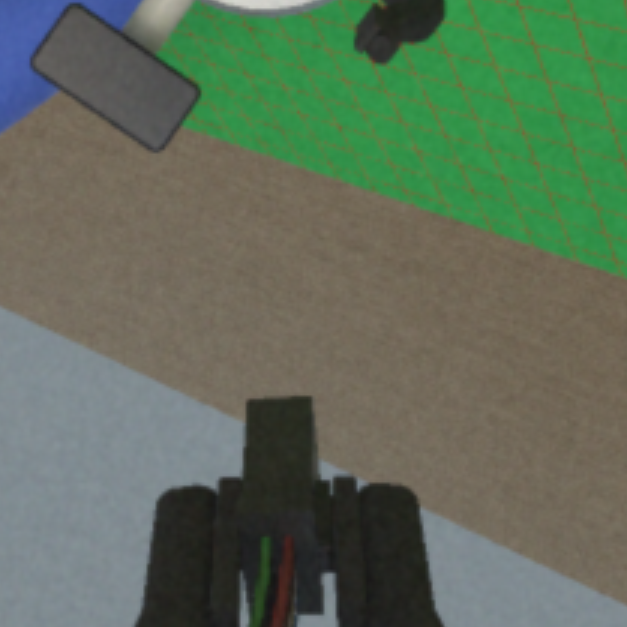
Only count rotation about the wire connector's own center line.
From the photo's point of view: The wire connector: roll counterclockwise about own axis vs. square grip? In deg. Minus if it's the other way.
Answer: 4

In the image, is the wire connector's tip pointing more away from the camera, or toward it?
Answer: Away
